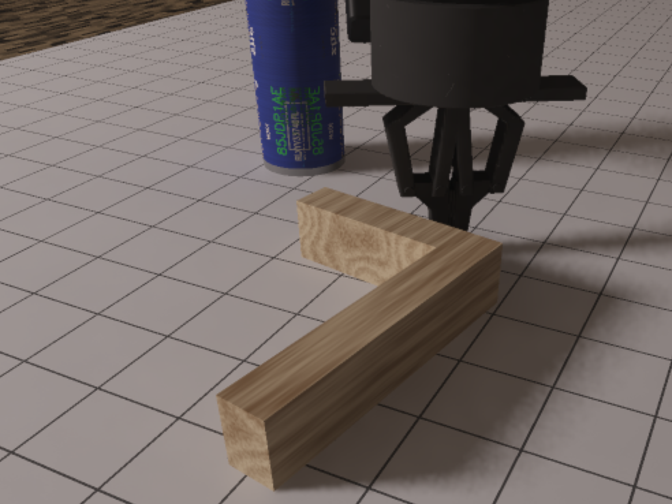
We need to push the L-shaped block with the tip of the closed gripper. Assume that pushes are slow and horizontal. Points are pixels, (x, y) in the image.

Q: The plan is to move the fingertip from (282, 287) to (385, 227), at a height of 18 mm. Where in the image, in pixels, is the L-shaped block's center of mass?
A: (380, 300)

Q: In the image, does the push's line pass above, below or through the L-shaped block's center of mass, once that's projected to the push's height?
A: Above it

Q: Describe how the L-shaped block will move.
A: It slides, and turns clockwise by about 15° (seen from above).
